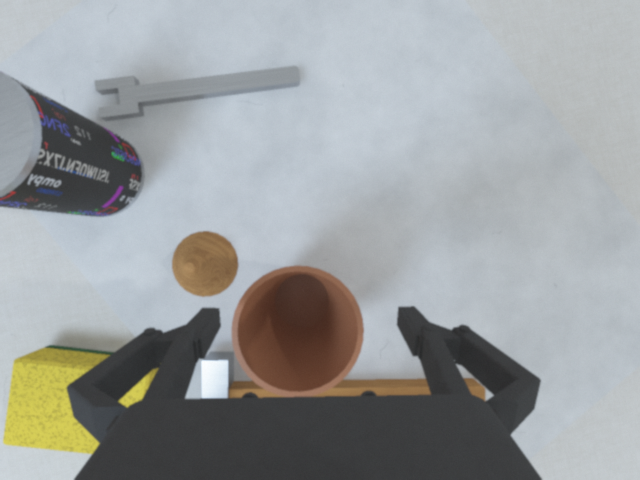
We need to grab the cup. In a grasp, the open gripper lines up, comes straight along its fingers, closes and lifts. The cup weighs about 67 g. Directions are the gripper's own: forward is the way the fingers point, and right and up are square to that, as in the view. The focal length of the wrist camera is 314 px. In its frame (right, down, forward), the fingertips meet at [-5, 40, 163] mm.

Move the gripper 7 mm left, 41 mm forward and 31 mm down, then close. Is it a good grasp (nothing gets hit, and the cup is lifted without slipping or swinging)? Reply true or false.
true

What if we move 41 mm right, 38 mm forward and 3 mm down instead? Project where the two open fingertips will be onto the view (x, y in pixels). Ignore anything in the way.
[301, 290] and [443, 289]

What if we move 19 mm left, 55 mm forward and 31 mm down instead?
[218, 318] and [347, 317]
